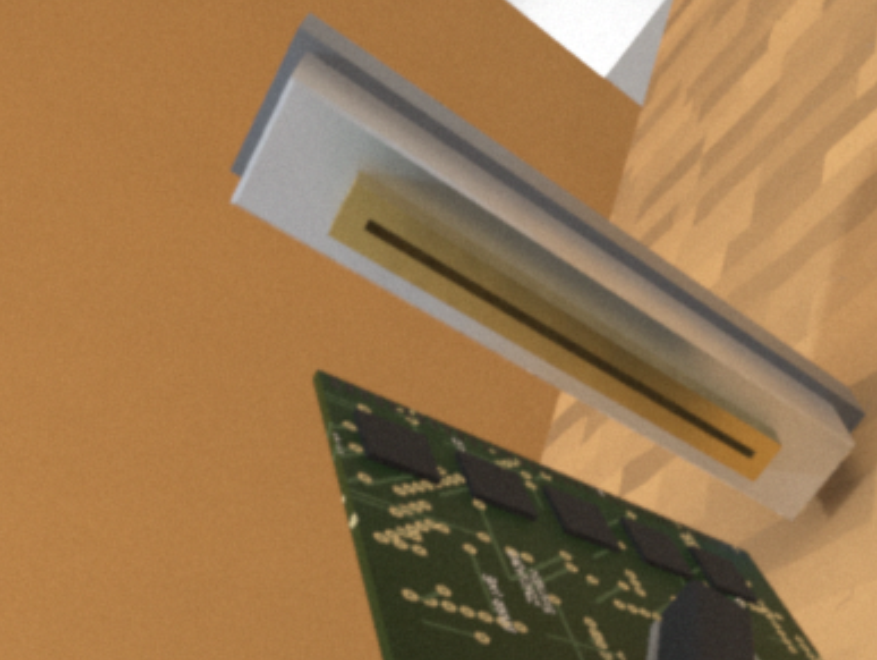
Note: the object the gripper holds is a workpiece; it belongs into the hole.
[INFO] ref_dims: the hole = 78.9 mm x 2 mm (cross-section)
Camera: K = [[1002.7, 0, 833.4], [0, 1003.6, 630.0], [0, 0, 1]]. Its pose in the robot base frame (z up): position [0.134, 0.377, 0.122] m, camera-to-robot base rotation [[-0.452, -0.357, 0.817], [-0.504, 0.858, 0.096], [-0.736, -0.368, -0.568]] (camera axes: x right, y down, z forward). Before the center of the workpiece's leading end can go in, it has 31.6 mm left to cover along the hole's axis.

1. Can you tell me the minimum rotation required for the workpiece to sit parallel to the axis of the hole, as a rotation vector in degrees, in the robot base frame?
[3, 10, -5]
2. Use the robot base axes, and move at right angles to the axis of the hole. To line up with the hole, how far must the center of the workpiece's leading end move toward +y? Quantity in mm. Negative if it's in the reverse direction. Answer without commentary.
-8.8
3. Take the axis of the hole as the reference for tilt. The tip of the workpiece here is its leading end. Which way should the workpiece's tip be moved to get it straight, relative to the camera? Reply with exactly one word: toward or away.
away
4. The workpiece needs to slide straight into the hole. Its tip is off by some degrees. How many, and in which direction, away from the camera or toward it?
3 degrees, toward the camera.
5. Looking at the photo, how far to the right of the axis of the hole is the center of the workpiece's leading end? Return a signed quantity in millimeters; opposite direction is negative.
-6.4
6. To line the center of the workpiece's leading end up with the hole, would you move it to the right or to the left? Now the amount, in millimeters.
right, 6.4 mm
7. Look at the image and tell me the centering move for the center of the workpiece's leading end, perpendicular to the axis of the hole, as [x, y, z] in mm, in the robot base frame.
[-3.0, -8.8, -0.6]
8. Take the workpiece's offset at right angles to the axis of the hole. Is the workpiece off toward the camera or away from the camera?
away from the camera
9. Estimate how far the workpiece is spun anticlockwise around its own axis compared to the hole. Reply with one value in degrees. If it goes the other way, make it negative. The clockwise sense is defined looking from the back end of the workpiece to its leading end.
0
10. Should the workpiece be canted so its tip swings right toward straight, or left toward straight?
Right
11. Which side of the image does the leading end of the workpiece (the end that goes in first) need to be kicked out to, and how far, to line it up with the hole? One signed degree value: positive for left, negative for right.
-11°
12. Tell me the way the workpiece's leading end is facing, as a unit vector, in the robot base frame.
[0.96, -0.23, 0.18]
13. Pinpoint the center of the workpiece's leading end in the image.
(565, 478)
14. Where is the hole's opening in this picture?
(583, 354)
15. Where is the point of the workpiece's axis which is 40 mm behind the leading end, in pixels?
(647, 630)
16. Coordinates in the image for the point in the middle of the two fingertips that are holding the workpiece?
(671, 656)
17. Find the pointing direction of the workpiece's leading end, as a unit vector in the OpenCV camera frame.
[-0.45, -0.61, 0.65]
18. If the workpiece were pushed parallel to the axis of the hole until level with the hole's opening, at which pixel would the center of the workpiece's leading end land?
(554, 392)
